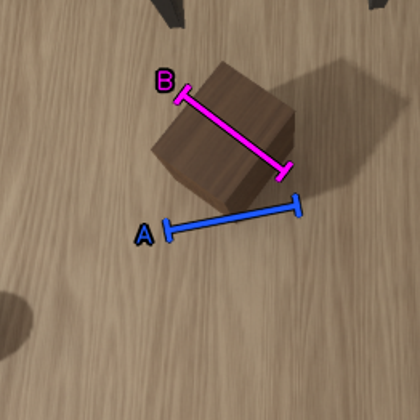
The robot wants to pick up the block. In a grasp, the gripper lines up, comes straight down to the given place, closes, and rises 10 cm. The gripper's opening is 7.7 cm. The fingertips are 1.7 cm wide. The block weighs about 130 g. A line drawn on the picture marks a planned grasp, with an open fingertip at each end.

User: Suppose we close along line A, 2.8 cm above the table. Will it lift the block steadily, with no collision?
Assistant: No
